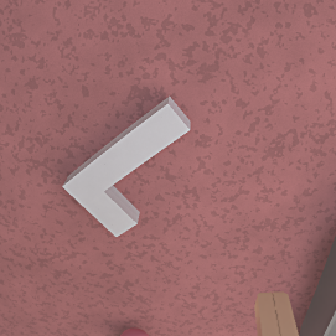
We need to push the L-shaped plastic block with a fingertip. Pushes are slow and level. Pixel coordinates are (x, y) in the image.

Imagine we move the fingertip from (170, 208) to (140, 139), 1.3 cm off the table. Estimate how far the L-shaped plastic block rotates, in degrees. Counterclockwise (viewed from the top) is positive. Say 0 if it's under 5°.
18
